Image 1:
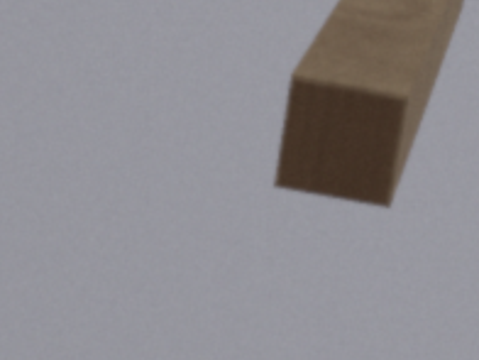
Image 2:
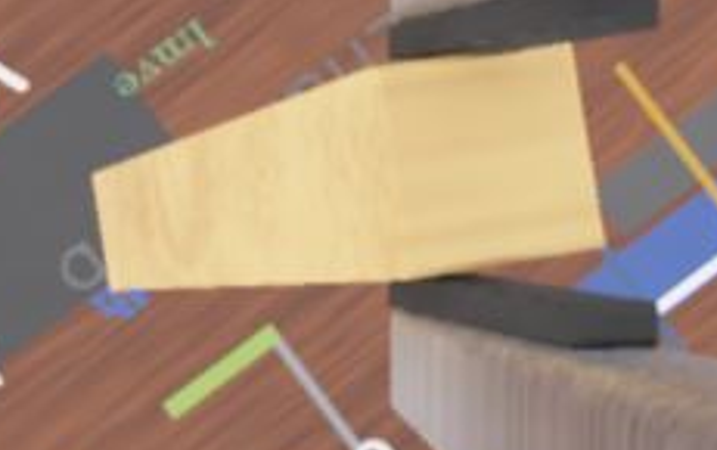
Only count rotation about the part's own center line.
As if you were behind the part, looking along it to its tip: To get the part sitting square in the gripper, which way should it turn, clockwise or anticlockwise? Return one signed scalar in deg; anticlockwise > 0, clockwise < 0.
-8
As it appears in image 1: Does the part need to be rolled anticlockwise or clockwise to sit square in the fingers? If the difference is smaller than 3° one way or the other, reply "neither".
anticlockwise
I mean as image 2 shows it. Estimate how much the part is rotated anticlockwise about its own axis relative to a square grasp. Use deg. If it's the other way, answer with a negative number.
+8
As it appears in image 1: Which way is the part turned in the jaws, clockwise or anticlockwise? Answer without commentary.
clockwise
